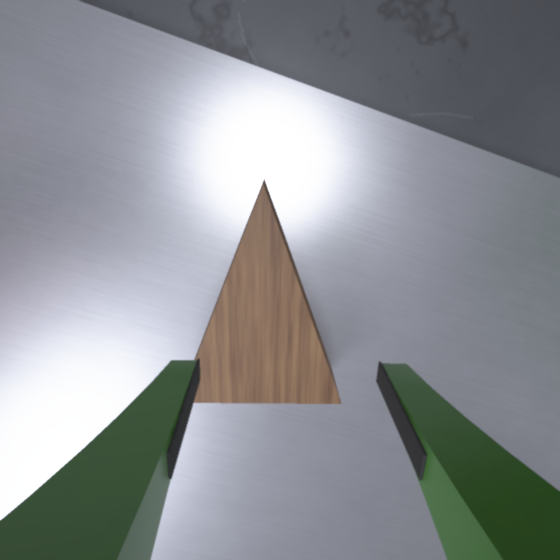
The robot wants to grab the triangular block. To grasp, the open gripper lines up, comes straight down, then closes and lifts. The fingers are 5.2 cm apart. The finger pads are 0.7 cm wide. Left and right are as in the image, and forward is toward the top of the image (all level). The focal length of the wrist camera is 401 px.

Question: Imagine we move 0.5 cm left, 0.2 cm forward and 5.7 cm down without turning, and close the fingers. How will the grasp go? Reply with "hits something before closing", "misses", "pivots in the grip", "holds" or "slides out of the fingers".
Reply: holds

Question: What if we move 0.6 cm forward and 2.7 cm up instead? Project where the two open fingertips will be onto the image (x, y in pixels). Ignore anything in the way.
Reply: (178, 409) and (409, 412)

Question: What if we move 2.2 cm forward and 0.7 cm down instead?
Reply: (199, 289) and (376, 293)

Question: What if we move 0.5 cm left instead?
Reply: (181, 368) and (358, 371)

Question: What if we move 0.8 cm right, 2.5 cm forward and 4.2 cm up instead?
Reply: (198, 372) and (496, 376)

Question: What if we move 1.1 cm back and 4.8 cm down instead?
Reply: (220, 328) and (346, 331)

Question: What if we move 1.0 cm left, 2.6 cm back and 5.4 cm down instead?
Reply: (201, 353) and (319, 355)

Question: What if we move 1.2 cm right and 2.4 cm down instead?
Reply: (245, 331) and (393, 334)
